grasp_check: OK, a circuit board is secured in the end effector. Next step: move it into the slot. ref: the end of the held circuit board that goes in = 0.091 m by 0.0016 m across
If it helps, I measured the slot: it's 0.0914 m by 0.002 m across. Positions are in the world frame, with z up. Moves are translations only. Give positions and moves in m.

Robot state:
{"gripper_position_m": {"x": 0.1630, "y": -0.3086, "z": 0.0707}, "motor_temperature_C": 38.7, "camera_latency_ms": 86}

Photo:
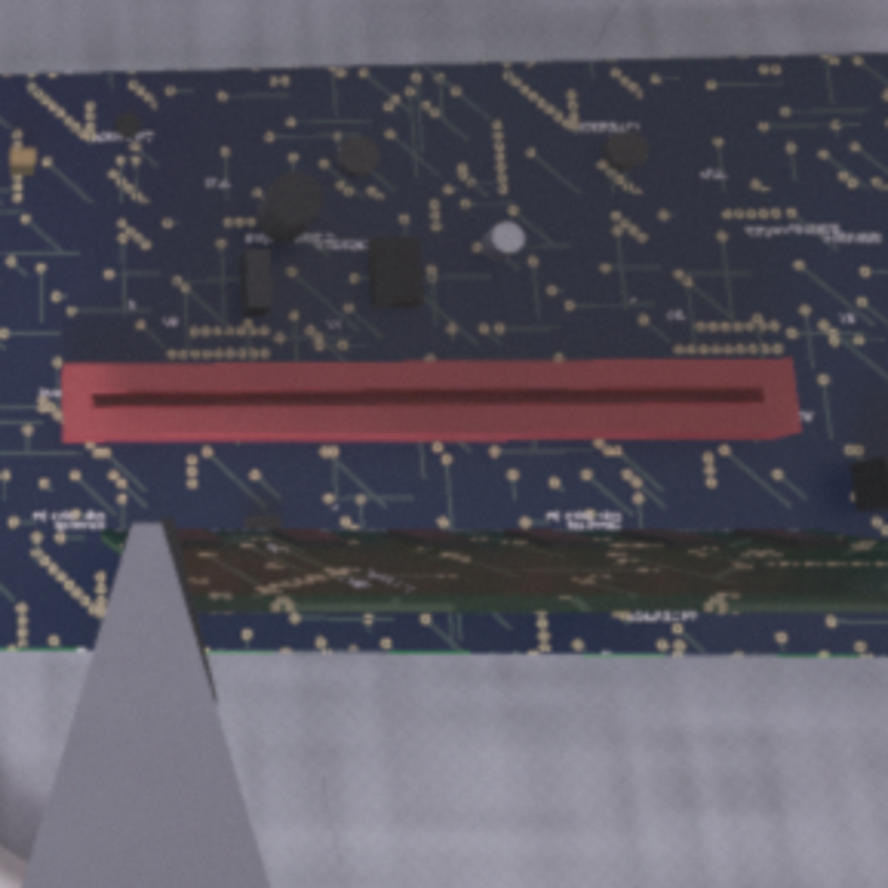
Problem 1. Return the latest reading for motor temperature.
38.7 C
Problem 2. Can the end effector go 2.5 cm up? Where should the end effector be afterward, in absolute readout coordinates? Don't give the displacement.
{"x": 0.1630, "y": -0.3086, "z": 0.0957}
